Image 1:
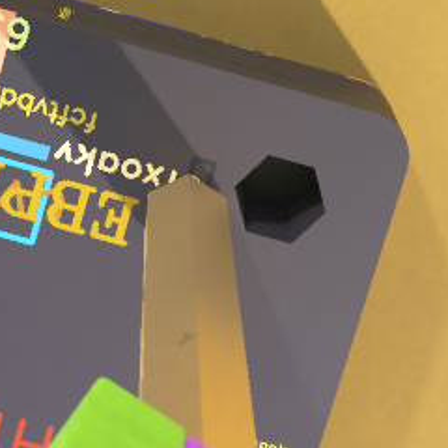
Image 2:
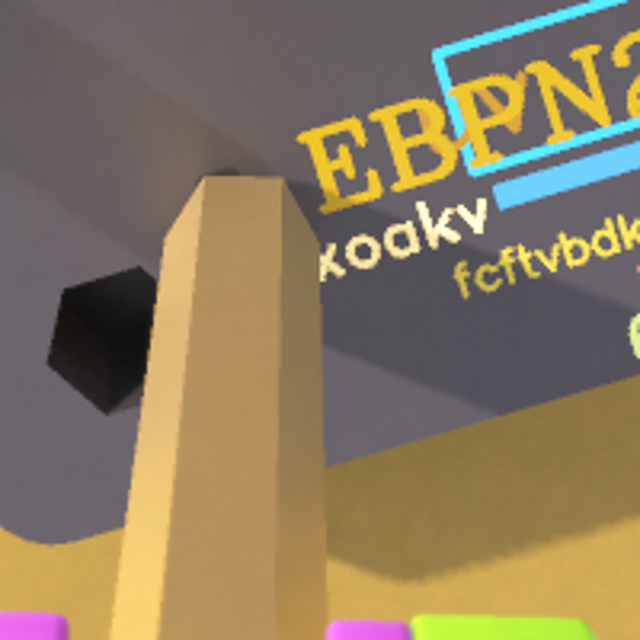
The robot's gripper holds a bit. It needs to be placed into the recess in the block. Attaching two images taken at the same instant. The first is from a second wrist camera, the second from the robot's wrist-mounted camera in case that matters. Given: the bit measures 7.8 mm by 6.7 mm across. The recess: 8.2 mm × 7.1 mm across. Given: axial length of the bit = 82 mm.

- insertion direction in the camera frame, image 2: [0.01, -0.16, 0.99]
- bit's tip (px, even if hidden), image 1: [185, 215]
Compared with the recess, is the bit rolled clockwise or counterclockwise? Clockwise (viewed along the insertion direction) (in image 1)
clockwise
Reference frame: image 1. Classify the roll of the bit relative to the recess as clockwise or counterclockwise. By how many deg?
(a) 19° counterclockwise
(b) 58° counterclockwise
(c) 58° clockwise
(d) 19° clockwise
d
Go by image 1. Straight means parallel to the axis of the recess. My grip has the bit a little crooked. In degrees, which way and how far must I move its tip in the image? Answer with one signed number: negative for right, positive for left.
-2°
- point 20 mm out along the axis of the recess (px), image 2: [105, 514]
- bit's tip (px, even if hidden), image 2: [242, 237]
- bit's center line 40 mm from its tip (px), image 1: [194, 427]
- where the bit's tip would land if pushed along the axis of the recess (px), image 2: [242, 235]
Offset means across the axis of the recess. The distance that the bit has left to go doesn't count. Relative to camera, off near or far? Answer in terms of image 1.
Far
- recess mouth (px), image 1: [280, 199]
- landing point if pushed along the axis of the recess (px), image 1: [185, 214]
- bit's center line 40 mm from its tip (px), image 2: [219, 626]
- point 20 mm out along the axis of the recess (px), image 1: [292, 283]
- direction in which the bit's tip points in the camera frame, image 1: [-0.01, -0.17, 0.99]
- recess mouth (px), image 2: [123, 341]
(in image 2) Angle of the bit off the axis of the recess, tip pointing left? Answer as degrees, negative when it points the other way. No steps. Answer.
-1
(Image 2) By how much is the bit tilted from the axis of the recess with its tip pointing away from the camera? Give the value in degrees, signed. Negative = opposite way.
-1
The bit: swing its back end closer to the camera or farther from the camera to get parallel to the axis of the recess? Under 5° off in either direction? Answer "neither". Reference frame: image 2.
neither
